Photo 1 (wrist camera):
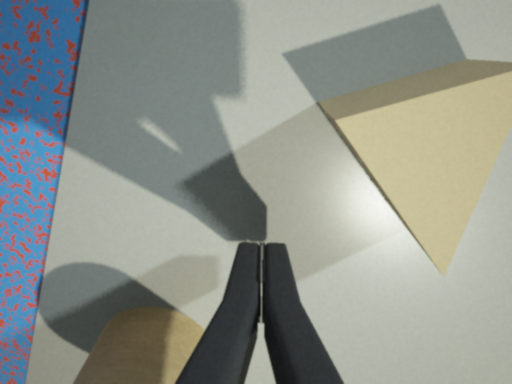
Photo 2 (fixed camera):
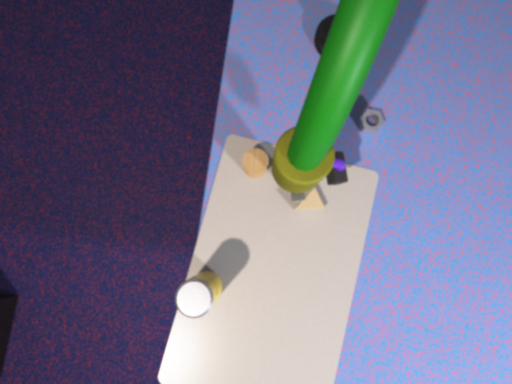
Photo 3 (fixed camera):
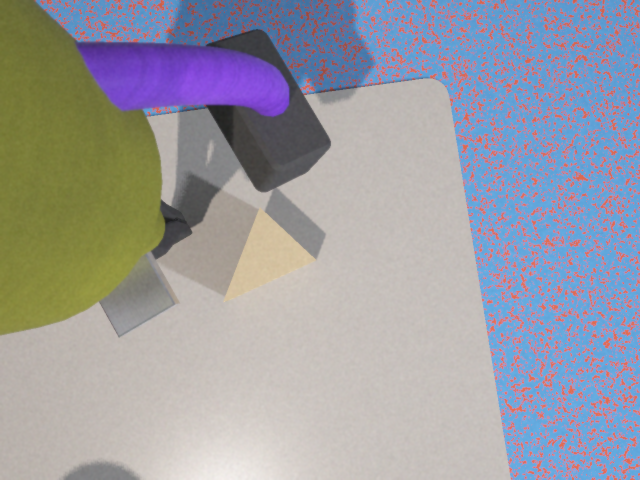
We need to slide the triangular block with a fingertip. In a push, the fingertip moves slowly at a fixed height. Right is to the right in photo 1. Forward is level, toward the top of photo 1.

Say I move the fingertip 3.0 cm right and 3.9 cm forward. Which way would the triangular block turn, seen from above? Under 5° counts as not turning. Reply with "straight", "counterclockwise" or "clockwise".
clockwise

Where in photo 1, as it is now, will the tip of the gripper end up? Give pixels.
(384, 133)
